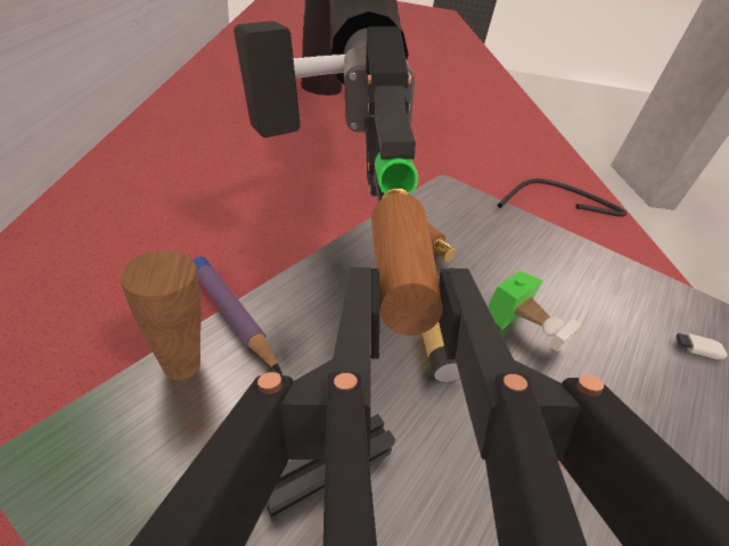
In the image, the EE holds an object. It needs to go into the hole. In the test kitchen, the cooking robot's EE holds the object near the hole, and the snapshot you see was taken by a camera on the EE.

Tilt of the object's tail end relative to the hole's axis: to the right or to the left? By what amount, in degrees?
3 degrees left
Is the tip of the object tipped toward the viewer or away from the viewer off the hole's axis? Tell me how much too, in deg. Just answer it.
2 degrees away
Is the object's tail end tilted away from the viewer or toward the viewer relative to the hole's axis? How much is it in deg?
2 degrees toward
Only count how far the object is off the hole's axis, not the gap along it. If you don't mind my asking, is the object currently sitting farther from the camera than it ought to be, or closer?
farther
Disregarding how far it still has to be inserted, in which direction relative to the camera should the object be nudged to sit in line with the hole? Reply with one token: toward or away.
toward
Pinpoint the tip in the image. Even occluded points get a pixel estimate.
(396, 203)
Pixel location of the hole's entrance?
(398, 179)
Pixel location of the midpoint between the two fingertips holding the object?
(408, 290)
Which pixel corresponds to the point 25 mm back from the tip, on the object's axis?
(399, 223)
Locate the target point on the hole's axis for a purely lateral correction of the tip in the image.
(400, 185)
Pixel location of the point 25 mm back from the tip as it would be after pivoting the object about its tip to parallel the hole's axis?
(402, 224)
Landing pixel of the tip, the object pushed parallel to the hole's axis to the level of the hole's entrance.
(394, 197)
